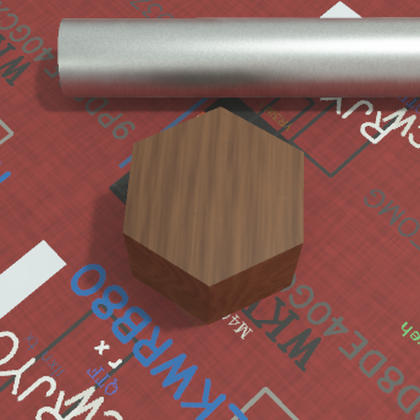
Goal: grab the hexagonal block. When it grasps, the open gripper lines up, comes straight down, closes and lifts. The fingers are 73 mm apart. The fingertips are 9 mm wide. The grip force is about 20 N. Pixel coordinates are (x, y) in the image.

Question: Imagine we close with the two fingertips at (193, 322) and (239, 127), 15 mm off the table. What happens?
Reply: It's held firmly, and lifts cleanly.
